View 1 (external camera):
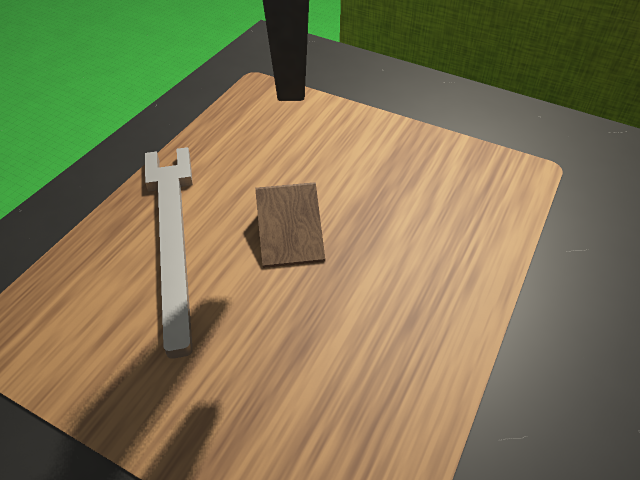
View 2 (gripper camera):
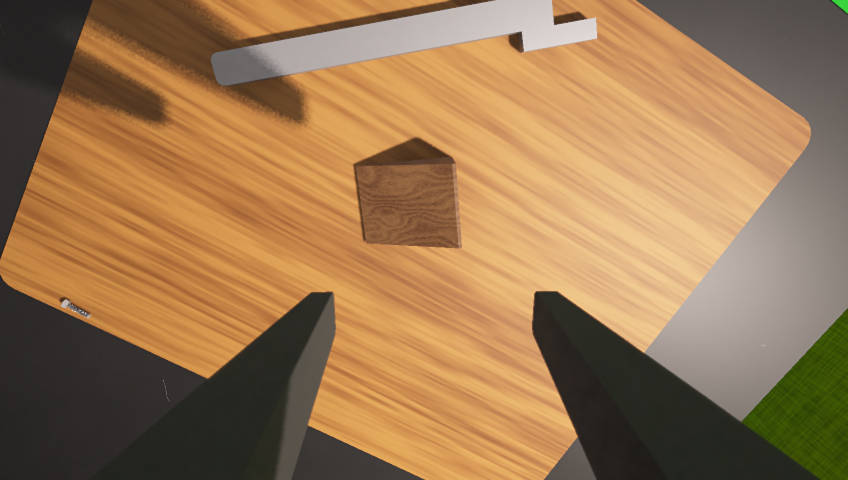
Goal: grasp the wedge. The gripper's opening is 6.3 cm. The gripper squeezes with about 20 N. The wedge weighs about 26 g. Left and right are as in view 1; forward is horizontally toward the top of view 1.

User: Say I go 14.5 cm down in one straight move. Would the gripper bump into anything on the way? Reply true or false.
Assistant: true
